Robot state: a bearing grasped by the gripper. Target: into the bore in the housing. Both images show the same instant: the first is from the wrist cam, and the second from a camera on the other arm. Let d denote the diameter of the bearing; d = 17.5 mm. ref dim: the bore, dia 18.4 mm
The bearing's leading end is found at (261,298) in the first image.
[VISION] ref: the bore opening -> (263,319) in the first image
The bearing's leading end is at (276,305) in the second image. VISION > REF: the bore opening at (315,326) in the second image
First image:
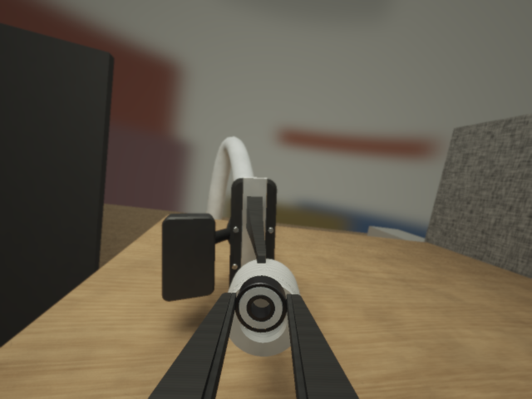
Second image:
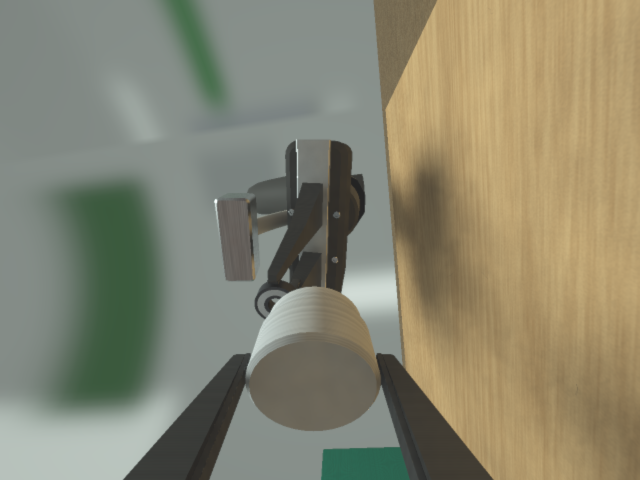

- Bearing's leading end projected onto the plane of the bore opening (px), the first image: (262,283)
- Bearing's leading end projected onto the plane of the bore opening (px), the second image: (270,325)
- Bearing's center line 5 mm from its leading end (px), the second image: (278,297)
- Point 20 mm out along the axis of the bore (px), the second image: (316,294)
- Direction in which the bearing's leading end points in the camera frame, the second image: [-0.01, 0.38, -0.92]
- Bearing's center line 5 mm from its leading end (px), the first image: (260,307)
